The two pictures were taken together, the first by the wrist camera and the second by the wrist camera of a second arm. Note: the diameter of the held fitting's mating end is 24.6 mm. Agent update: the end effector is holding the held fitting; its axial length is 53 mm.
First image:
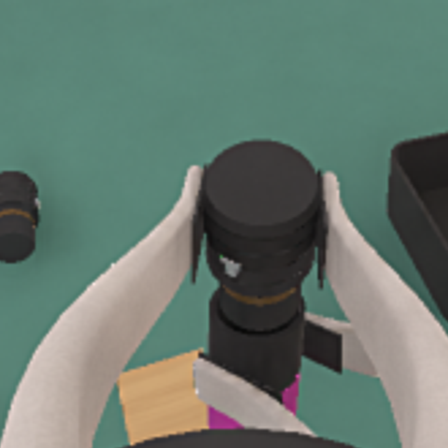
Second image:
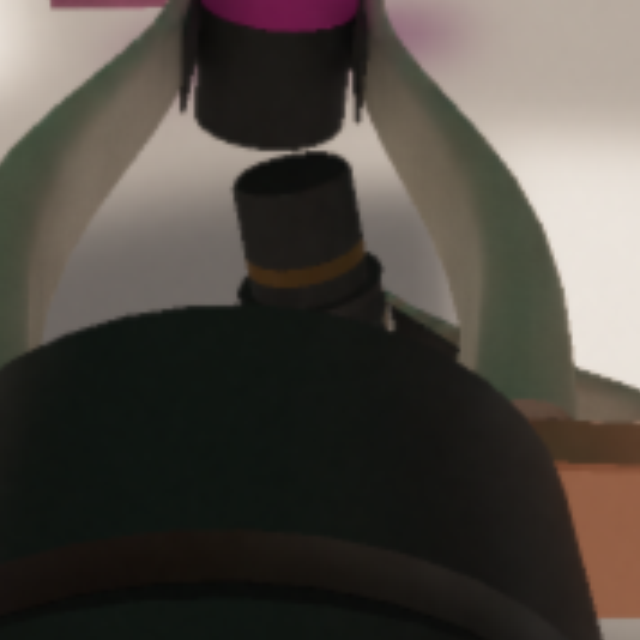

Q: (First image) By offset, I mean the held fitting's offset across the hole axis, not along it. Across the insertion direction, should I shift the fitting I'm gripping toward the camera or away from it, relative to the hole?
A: I should shift it away from the camera.

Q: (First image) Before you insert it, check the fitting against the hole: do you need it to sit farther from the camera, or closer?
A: Farther

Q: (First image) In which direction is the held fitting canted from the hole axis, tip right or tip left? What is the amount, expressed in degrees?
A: right, 1 degree

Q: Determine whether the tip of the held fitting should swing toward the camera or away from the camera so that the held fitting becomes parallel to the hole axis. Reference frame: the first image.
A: toward

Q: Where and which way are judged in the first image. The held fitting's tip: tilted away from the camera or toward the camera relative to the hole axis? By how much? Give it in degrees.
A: away, 17 degrees
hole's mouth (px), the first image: (257, 305)
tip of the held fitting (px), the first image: (260, 296)
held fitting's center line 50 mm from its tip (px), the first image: (261, 189)
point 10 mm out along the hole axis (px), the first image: (258, 281)
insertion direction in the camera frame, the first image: [-0.08, 0.86, 0.51]
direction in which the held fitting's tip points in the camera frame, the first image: [-0.06, 0.67, 0.74]
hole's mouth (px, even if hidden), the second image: (269, 115)
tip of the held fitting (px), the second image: (290, 172)
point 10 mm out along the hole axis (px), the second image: (265, 158)
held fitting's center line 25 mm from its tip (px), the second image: (311, 285)
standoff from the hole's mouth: 10 mm
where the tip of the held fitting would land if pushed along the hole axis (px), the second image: (295, 127)
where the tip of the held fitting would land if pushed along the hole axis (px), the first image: (258, 321)
